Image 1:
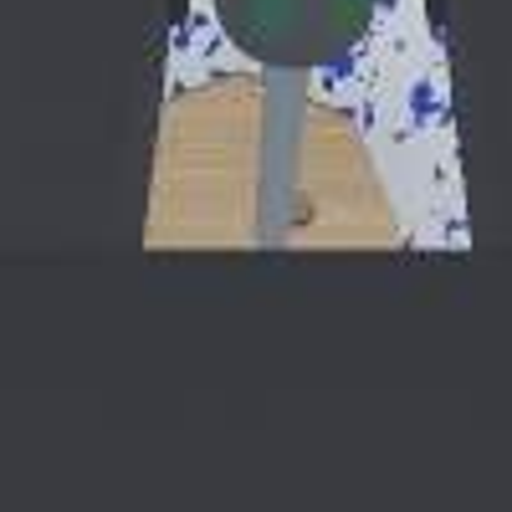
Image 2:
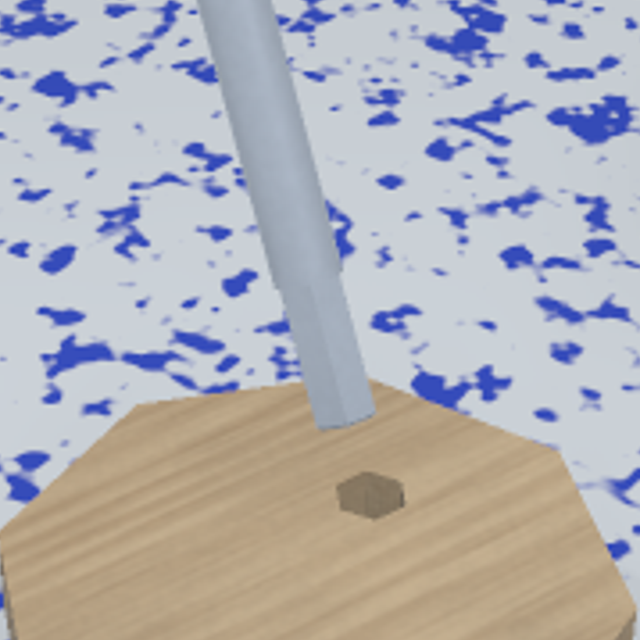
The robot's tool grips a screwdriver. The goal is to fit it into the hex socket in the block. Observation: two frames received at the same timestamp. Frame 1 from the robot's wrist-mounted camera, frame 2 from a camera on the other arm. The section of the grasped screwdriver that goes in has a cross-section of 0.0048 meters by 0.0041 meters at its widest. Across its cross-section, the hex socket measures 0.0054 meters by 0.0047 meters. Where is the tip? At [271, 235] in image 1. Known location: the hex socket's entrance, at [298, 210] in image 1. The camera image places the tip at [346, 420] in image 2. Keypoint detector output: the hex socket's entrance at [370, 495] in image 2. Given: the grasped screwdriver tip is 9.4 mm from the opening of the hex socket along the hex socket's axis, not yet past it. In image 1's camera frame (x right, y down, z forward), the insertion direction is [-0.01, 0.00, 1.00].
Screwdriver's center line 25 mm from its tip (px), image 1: [278, 164]
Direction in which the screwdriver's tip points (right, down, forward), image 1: [-0.05, 0.51, 0.86]
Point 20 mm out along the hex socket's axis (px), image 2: [379, 266]
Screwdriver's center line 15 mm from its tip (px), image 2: [289, 208]
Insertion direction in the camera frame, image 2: [-0.01, 0.78, 0.63]
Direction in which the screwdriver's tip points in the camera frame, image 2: [0.26, 0.94, 0.20]
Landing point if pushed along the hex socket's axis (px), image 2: [343, 524]
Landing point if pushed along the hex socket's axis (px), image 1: [272, 221]

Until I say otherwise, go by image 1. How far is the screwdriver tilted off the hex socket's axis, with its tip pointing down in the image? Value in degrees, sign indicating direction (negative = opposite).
31

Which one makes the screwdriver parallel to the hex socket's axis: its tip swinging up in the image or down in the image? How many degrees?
31° up

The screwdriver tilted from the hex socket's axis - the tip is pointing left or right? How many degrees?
2° left

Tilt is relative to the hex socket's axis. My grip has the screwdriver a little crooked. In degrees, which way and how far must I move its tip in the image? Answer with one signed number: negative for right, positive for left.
-2°

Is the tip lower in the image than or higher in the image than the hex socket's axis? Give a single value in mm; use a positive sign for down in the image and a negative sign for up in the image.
1

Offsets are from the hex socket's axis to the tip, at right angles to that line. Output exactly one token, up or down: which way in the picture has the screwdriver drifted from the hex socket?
down

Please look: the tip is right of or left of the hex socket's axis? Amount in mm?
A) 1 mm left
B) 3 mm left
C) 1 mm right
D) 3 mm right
B

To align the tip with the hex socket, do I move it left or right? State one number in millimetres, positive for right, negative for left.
3
